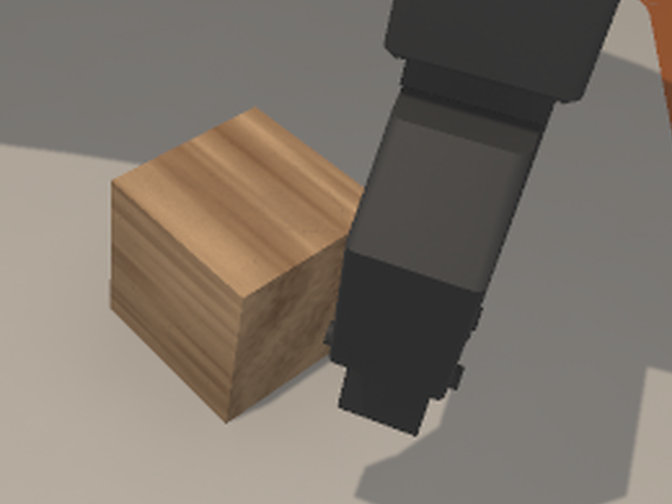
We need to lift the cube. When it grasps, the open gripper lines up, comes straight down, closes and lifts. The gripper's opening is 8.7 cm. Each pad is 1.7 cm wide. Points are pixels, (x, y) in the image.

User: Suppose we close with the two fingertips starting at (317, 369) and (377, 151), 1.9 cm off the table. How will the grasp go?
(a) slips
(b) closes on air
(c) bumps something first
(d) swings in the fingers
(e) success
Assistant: a
